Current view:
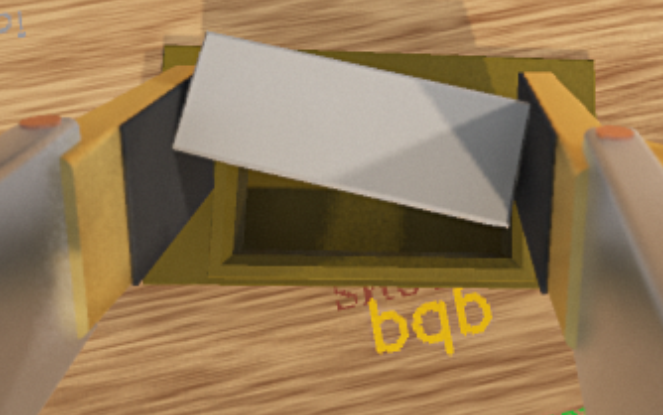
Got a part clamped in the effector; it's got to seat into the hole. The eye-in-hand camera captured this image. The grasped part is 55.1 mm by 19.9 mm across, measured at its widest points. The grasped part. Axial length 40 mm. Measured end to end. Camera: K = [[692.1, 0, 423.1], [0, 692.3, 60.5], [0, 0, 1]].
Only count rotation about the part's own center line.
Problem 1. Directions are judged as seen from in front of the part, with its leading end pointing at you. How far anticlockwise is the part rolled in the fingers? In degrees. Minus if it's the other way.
12

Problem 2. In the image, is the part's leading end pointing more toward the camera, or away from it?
away

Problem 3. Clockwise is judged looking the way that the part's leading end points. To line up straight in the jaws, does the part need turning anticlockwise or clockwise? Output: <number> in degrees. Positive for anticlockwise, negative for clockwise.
12
